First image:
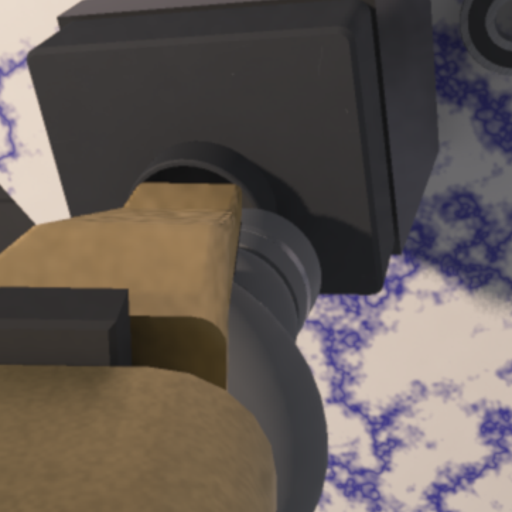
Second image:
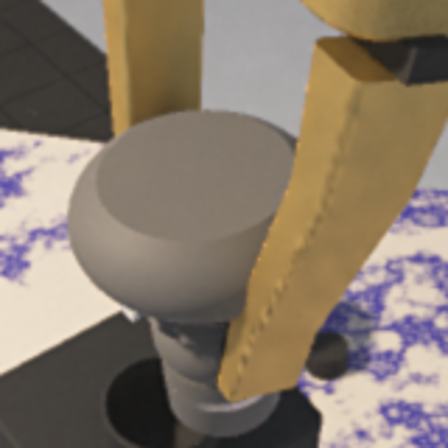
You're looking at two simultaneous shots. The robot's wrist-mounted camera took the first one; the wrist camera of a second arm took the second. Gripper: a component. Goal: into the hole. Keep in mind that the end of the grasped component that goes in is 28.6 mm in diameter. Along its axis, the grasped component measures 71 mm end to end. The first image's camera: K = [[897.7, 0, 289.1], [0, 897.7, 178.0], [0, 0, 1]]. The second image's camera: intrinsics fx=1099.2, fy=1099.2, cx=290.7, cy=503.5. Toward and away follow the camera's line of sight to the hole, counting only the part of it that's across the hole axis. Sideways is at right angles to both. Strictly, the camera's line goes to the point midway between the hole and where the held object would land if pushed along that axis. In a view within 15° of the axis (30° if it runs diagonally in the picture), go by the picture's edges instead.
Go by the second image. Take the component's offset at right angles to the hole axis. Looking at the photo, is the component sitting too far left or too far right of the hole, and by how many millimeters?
Too far right, 16 mm

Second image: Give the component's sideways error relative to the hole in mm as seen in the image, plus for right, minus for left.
+16 mm

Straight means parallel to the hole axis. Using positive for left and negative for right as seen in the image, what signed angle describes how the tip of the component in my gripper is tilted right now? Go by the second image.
-6°

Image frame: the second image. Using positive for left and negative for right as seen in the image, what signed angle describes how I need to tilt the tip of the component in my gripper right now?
6°

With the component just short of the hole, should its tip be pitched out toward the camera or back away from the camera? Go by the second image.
Back away from the camera
